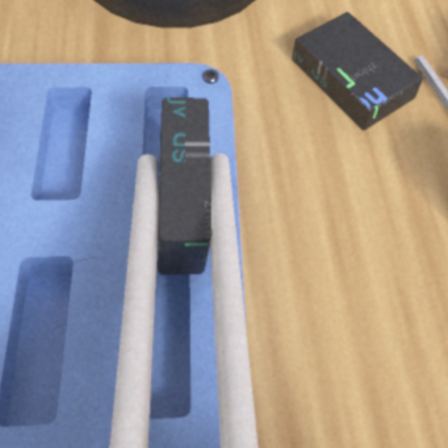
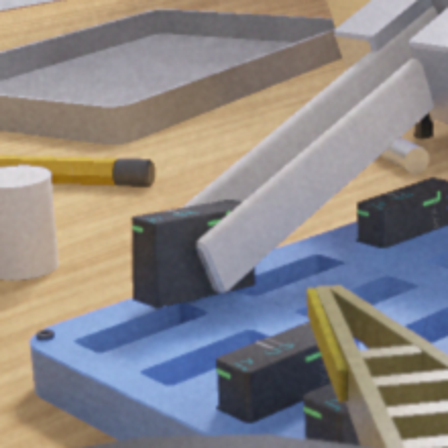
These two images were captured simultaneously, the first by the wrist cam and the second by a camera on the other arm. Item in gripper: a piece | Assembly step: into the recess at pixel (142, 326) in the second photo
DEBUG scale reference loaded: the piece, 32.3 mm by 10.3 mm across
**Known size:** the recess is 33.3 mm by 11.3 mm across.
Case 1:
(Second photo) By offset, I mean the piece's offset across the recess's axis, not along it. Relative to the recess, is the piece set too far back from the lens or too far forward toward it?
Too far back from the lens, 15 mm.

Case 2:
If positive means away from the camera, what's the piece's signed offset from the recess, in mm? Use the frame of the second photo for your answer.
+15 mm

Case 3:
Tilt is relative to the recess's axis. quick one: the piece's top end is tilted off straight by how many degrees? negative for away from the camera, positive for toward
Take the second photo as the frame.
-5°

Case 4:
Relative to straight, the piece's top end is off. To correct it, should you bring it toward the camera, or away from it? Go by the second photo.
toward

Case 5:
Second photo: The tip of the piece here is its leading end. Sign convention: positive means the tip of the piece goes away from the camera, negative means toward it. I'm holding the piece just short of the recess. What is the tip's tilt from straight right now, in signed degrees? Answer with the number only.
-5

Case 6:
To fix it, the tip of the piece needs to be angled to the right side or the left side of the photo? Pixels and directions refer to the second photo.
It needs to be angled to the right side.

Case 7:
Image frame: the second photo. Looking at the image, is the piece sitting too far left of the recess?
No
